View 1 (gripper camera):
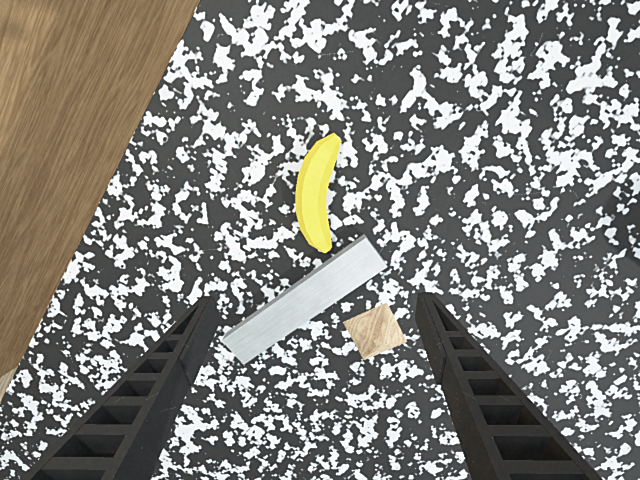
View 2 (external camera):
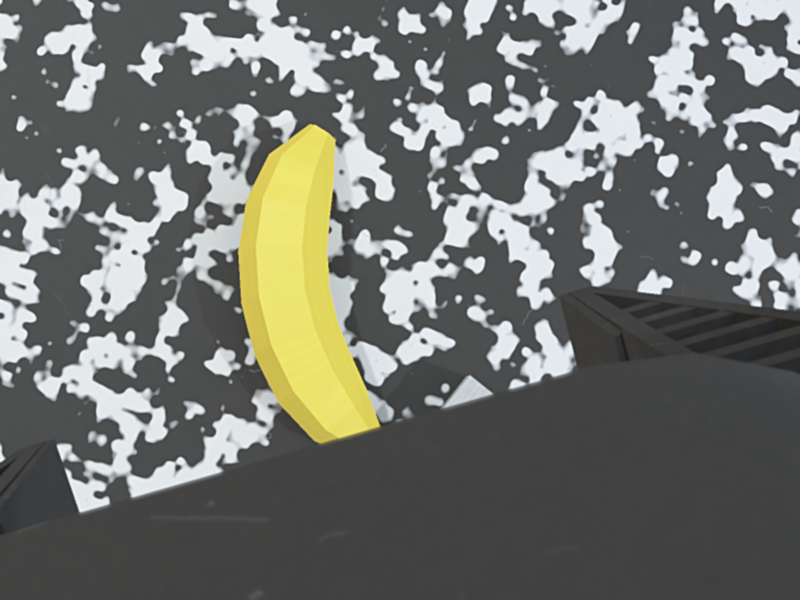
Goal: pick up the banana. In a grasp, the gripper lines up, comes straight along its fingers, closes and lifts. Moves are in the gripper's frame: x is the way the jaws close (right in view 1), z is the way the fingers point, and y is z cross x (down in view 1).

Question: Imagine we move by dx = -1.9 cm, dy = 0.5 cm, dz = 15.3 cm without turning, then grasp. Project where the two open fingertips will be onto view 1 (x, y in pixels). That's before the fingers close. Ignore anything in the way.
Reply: (251, 198) and (353, 194)

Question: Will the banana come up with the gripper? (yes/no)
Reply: yes
